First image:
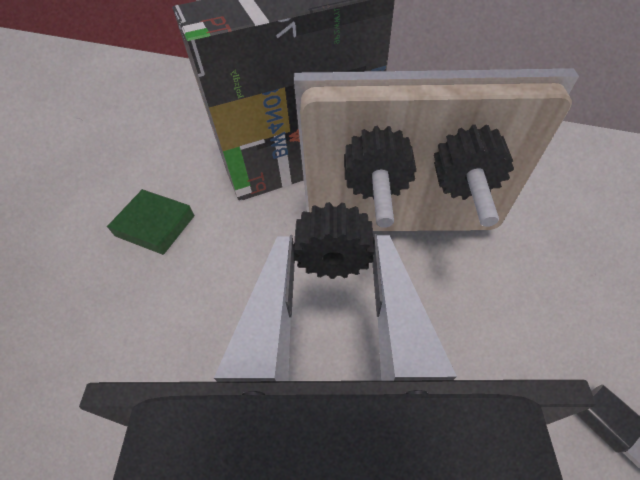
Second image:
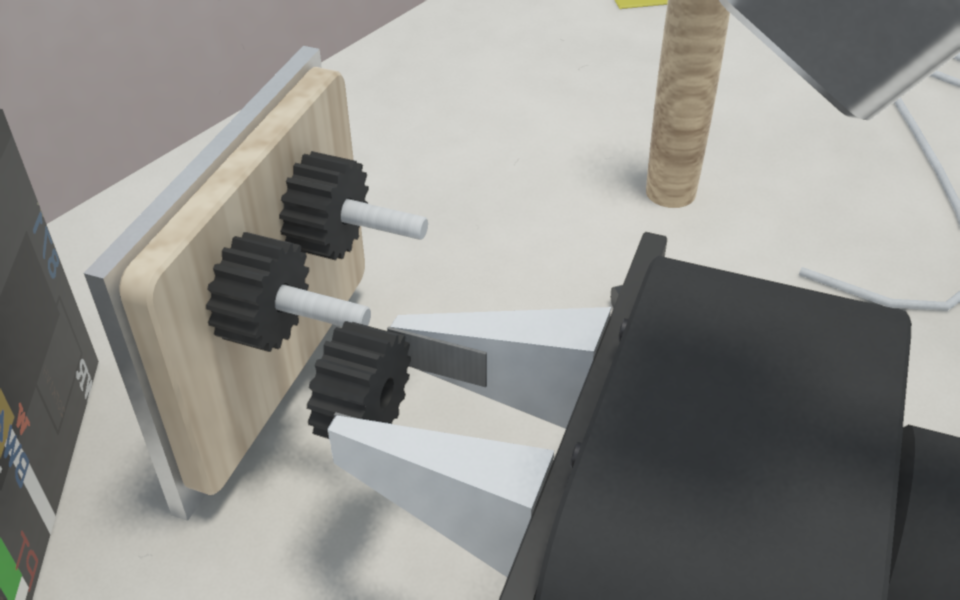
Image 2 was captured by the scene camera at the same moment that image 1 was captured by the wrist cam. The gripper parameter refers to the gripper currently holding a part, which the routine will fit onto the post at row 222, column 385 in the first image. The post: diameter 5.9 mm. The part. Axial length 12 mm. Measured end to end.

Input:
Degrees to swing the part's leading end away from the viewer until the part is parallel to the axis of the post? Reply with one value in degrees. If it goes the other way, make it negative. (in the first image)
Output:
0

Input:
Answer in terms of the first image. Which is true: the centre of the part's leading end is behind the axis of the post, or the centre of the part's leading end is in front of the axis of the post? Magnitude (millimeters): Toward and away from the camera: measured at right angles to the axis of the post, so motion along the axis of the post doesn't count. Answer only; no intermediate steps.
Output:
Behind, 0.7 mm

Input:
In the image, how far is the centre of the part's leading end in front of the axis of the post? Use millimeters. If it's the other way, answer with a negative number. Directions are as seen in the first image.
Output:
-0.7

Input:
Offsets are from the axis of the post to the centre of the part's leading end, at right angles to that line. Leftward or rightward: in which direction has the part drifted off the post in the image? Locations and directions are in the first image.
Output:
Leftward

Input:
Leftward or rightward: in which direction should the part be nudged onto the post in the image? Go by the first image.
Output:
Rightward

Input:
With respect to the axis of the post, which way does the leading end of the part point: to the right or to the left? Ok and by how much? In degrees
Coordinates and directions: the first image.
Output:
0°

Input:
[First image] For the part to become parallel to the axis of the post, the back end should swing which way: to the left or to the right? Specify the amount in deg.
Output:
0°
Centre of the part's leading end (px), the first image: (333, 227)
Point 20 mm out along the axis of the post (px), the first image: (390, 274)
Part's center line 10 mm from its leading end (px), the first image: (333, 252)
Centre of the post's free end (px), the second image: (366, 319)
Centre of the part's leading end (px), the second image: (335, 378)
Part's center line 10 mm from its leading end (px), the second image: (376, 390)
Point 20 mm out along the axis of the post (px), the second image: (447, 340)
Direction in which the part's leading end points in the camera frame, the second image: [-0.94, -0.24, 0.26]
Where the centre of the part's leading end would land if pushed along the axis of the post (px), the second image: (334, 378)
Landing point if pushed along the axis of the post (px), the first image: (333, 227)

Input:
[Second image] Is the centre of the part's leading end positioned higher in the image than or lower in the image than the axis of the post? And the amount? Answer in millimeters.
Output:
Lower, 14.5 mm

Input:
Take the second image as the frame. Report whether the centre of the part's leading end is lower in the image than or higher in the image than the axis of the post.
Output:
Lower

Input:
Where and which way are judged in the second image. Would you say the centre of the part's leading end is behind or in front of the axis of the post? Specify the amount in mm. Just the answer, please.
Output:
In front, 9.5 mm

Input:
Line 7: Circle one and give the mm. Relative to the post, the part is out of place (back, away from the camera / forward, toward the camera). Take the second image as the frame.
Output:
Forward, toward the camera, 9.5 mm
